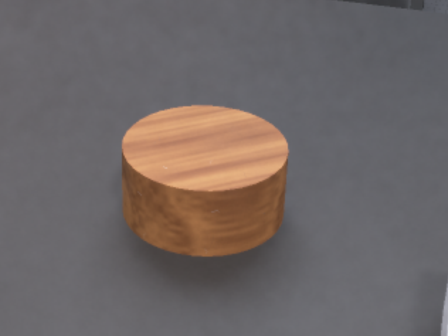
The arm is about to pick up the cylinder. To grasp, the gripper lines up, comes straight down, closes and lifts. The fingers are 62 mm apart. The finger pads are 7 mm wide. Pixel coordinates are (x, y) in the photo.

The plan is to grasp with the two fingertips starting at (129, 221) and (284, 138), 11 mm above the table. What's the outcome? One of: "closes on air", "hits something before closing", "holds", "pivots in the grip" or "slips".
holds
